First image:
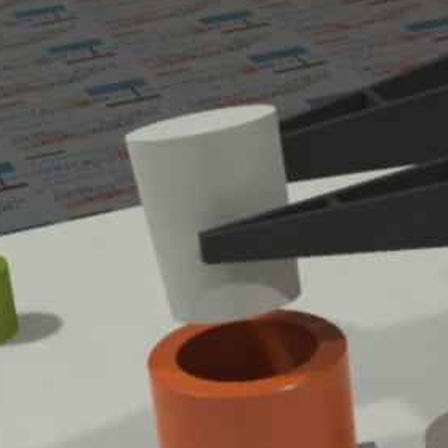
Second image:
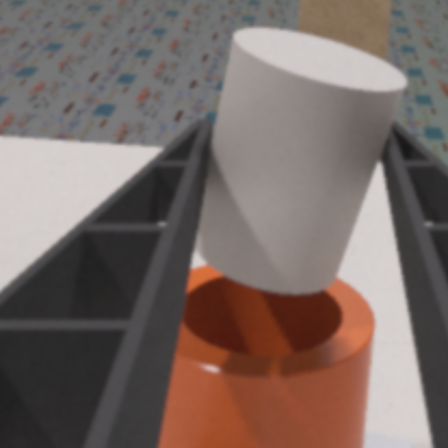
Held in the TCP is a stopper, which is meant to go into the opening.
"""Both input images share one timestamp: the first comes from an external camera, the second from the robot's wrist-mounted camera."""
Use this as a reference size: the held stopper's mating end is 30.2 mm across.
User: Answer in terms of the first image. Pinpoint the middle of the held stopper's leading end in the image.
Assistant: (236, 303)

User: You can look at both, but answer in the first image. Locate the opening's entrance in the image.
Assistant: (246, 350)

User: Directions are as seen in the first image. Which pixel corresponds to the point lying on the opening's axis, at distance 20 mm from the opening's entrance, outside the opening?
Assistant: (236, 264)

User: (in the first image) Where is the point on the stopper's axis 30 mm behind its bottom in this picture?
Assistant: (209, 167)

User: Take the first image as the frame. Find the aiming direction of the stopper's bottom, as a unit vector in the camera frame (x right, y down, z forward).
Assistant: [0.19, 0.96, 0.23]

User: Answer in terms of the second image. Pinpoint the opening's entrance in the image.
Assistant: (261, 310)

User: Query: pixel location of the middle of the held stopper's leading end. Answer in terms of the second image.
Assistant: (265, 254)

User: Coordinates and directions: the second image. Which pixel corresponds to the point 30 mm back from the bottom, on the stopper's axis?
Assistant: (306, 107)

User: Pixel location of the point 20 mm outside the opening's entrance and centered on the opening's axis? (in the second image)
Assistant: (267, 213)

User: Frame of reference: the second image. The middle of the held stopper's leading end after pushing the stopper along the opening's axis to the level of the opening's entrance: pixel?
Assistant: (262, 307)

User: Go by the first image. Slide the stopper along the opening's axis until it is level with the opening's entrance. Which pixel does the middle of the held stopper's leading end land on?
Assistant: (242, 351)

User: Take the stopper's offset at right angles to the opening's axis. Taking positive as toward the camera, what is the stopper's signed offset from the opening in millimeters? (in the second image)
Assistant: -1.1 mm

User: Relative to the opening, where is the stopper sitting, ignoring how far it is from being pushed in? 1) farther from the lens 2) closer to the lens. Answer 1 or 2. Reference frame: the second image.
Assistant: 1

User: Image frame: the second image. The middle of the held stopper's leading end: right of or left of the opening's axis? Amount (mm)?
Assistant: 0.0 mm

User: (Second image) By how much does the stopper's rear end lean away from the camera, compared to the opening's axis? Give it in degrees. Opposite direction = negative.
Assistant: 1

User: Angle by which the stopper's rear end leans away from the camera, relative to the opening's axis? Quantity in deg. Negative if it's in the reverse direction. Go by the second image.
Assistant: 1

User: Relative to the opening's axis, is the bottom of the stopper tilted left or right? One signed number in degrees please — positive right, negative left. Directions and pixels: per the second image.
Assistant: -11

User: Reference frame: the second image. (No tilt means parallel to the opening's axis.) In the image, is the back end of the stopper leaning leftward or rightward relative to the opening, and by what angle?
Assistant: Rightward, 11°

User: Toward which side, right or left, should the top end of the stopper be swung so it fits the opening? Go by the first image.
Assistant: right

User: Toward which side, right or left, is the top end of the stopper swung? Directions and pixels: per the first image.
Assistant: left
